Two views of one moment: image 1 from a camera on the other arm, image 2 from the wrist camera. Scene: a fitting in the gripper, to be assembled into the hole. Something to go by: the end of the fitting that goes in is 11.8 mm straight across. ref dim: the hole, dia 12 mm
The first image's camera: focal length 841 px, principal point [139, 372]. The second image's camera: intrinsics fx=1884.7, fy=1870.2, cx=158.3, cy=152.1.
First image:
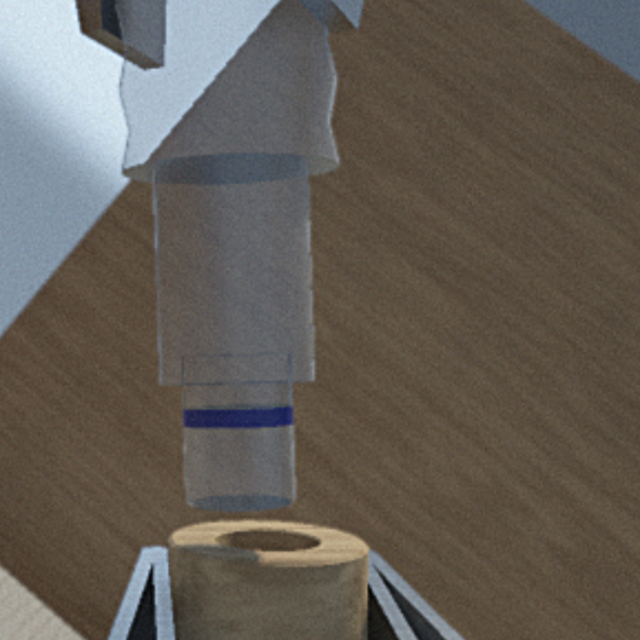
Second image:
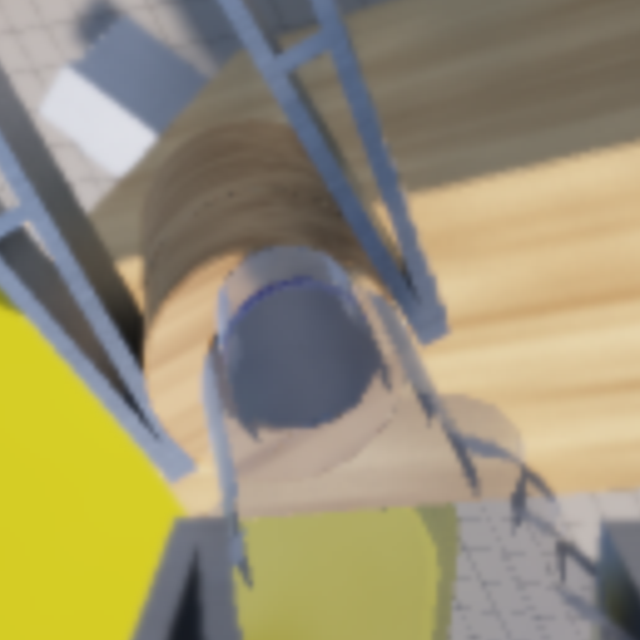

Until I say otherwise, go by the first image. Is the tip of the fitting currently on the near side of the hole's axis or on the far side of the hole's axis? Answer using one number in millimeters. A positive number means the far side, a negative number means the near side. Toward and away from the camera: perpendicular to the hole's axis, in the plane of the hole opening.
-6.8

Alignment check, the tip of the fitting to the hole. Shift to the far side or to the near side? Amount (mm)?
6.8 mm to the far side

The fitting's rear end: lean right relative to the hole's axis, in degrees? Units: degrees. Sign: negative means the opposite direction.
-3

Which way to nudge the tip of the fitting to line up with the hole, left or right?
right

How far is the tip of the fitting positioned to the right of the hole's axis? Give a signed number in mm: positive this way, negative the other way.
-3.0
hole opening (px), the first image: [266, 539]
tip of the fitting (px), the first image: [240, 502]
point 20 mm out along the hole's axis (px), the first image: [269, 365]
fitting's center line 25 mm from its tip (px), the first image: [233, 270]
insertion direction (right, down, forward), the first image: [-0.01, 1.00, 0.01]
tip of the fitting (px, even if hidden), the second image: [285, 309]
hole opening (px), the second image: [276, 366]
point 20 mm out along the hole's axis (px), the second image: [296, 474]
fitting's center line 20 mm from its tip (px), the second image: [319, 411]
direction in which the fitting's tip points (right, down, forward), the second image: [-0.06, -0.29, 0.96]
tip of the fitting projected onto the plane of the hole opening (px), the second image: [280, 286]
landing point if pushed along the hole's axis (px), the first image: [239, 551]

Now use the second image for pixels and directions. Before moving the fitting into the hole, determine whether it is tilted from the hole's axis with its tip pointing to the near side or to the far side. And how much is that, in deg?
0°
